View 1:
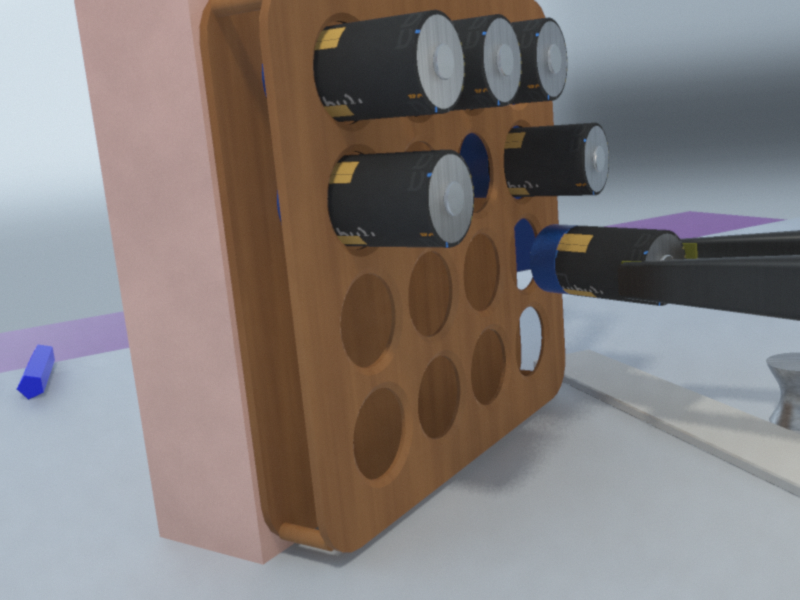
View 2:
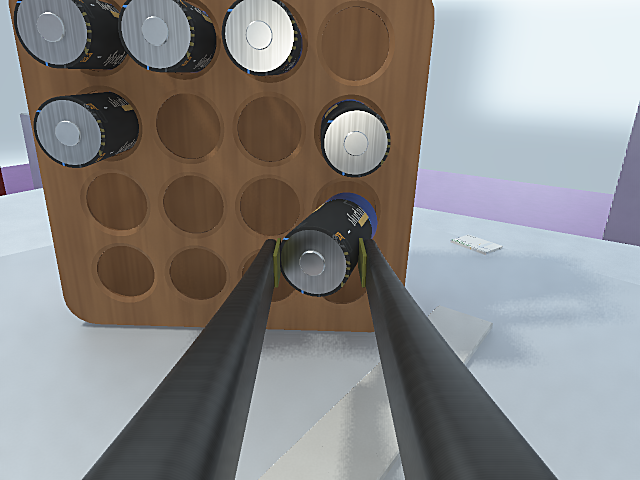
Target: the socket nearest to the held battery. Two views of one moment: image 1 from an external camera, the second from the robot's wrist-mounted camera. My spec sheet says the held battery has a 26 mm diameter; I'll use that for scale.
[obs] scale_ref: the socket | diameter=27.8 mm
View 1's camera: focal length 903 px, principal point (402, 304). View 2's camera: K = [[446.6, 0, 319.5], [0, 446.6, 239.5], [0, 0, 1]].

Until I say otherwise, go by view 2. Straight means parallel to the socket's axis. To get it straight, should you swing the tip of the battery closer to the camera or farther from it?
closer
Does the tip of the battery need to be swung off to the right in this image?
No.
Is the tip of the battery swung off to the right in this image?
Yes.
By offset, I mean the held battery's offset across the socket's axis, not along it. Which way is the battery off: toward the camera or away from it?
Away from the camera, 1.6 mm.
